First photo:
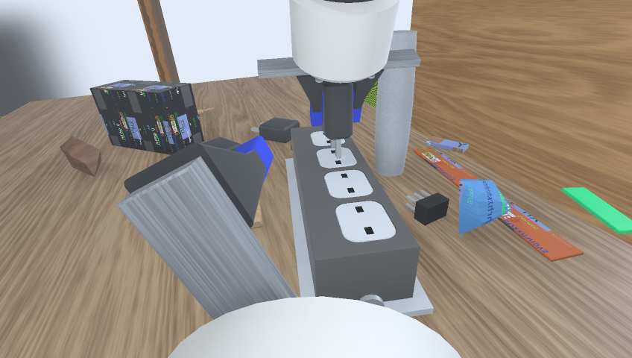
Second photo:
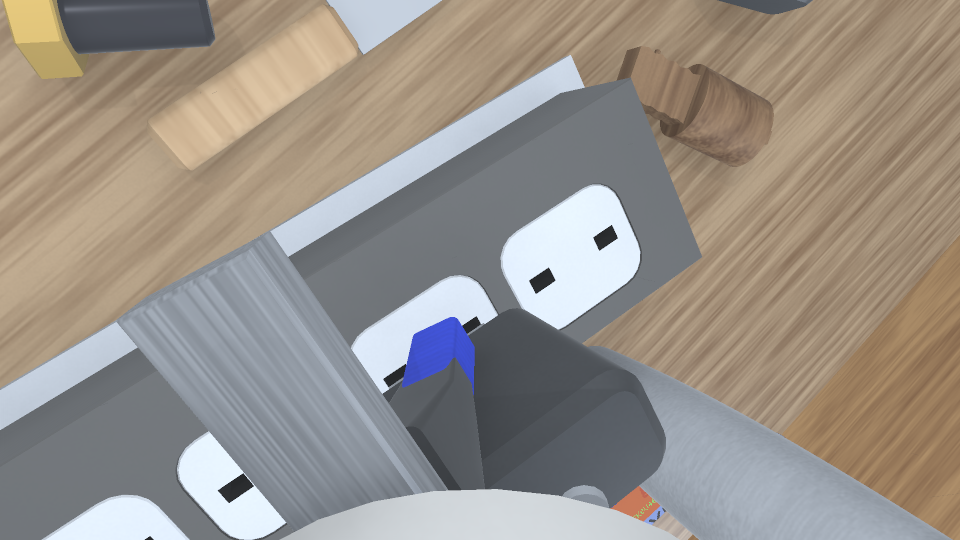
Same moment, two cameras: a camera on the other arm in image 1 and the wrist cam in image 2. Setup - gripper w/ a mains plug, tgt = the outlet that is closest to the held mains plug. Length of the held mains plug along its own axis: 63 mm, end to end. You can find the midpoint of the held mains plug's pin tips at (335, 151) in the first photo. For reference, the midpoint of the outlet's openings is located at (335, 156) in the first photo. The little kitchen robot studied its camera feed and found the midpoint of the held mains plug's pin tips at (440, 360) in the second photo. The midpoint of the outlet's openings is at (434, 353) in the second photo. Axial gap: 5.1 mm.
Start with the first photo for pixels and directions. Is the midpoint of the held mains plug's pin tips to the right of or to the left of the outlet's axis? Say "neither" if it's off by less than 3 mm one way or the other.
neither

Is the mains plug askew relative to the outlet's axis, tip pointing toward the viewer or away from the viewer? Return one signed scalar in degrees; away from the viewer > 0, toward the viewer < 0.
0

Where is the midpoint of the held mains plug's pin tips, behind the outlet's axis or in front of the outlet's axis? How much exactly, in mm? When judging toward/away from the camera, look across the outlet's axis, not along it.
0.0 mm
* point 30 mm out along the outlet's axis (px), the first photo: (335, 123)
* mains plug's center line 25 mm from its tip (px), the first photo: (335, 123)
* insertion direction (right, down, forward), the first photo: [0.05, 0.87, 0.48]
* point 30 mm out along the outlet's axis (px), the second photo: (472, 398)
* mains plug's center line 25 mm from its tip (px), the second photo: (472, 398)
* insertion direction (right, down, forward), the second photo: [-0.34, -0.18, 0.92]
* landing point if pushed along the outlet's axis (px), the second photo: (434, 353)
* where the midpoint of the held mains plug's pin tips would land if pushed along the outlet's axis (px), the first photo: (335, 156)
